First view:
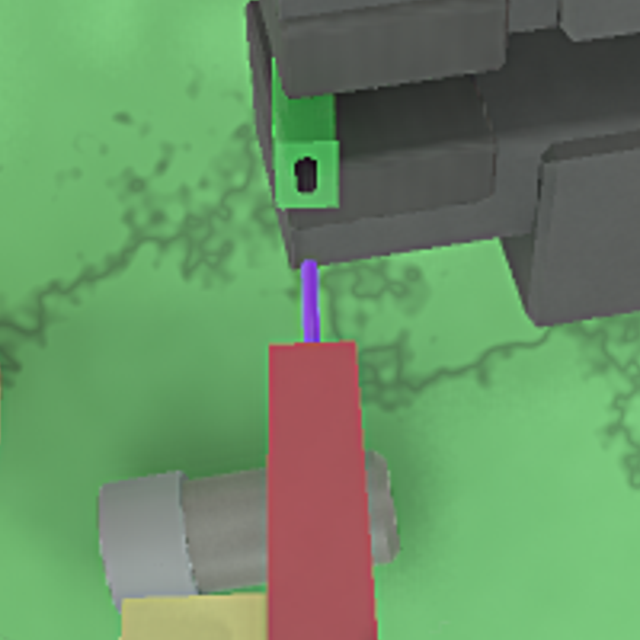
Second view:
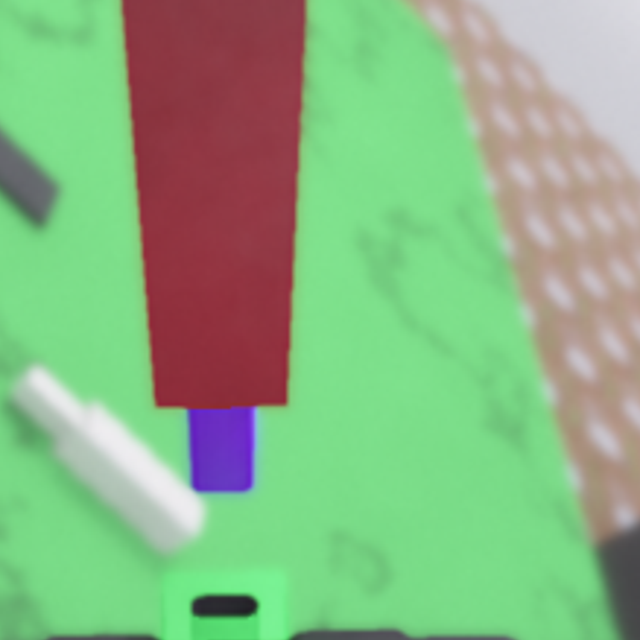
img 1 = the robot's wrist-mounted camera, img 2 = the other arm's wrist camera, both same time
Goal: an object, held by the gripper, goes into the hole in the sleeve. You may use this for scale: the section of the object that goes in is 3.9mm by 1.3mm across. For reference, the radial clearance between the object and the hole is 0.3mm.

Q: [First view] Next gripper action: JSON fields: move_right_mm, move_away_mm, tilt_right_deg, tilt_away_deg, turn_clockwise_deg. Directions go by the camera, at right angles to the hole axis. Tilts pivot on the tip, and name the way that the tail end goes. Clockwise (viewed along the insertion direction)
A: {"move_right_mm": 0.0, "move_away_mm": 0.0, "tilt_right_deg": 0, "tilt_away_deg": 0, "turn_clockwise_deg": 0}

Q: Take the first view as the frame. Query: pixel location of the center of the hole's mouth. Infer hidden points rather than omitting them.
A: [306, 175]

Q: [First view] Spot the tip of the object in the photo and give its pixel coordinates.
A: [309, 275]

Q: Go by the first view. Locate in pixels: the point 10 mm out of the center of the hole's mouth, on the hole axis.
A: [309, 262]

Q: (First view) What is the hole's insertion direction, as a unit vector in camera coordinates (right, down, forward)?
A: [-0.03, -0.79, 0.61]

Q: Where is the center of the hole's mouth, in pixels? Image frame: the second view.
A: [224, 605]

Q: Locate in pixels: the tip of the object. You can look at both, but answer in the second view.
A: [222, 485]

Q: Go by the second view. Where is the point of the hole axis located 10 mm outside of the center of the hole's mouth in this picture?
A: [222, 501]

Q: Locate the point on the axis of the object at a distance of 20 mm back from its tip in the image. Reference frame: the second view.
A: [217, 215]

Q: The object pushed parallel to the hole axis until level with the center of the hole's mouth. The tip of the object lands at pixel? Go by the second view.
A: [224, 605]

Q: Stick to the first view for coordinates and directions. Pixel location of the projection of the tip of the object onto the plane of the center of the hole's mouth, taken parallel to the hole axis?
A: [306, 175]
